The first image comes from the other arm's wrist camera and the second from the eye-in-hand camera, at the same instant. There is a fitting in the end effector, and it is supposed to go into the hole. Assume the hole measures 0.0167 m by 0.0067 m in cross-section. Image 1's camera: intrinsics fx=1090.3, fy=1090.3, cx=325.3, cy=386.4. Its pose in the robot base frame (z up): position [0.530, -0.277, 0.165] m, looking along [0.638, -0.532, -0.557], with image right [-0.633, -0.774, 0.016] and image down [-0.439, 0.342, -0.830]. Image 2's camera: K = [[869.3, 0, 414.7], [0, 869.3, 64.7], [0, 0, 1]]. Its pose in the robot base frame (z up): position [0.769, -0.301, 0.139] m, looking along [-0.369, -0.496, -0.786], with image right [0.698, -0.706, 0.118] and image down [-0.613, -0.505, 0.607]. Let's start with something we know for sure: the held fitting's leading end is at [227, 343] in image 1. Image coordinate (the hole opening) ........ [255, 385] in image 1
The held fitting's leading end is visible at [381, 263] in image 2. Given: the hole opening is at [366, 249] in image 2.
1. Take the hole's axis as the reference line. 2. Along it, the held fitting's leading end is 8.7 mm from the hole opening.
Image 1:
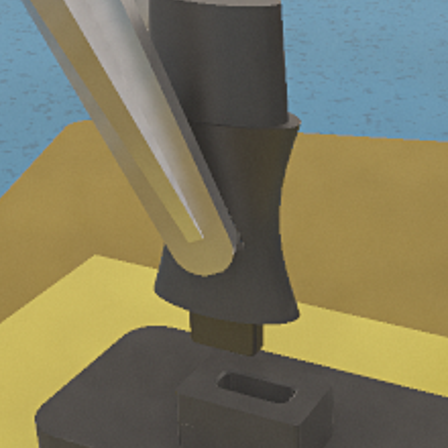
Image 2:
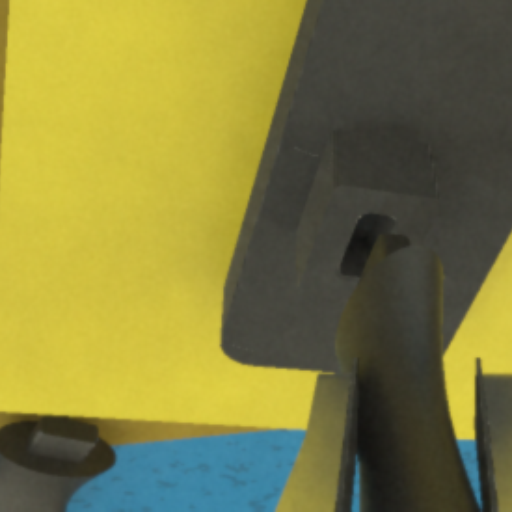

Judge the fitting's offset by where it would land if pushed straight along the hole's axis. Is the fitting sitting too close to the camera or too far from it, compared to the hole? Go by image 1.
Too far

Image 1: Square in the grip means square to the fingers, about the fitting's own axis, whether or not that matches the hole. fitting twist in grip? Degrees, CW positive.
+18°

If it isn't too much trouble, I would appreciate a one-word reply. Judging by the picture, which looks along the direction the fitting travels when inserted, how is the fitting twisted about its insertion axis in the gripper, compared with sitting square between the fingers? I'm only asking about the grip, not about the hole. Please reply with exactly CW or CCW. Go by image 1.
CW

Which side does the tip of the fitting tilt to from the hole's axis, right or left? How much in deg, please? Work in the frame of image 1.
0°

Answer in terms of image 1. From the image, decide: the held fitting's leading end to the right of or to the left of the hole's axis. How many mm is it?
left, 5.7 mm

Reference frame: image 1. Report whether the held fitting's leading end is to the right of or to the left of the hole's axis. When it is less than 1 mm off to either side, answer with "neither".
left
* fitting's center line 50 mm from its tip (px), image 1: [218, 110]
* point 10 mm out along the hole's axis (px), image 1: [254, 345]
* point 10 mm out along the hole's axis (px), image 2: [371, 295]
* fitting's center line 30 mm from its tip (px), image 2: [402, 434]
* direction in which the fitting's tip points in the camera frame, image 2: [-0.12, -0.61, 0.78]
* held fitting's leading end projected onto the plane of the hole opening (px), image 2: [377, 224]
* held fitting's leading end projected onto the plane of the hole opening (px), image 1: [228, 378]
